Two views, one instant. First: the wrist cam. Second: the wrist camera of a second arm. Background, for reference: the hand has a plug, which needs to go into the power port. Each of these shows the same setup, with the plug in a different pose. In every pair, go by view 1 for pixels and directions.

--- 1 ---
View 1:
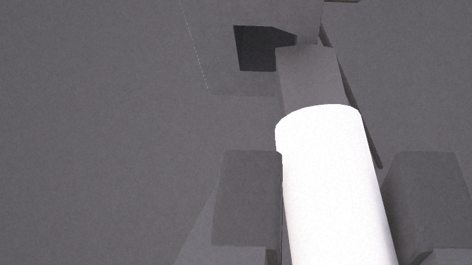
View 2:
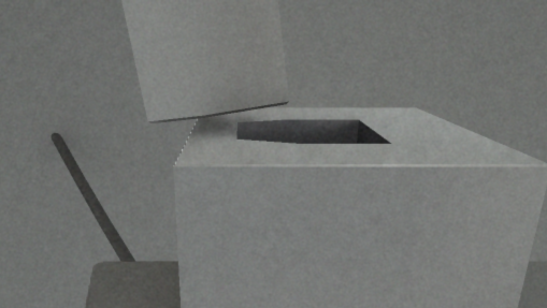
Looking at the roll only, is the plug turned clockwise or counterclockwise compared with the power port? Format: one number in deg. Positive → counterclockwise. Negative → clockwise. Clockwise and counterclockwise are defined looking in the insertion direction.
2
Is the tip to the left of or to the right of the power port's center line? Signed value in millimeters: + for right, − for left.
8.7
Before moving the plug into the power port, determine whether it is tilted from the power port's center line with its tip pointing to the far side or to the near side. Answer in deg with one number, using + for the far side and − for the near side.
0
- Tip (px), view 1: (303, 65)
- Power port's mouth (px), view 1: (266, 51)

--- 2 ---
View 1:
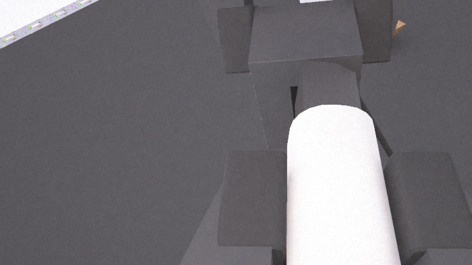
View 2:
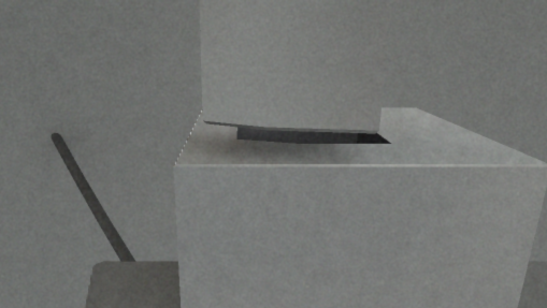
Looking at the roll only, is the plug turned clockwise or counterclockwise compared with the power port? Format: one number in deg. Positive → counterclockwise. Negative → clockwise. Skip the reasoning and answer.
-11
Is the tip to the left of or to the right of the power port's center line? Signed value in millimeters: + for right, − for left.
2.3
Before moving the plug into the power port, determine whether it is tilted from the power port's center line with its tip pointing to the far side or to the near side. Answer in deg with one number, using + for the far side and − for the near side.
0
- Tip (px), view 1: (324, 85)
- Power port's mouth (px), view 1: (316, 105)
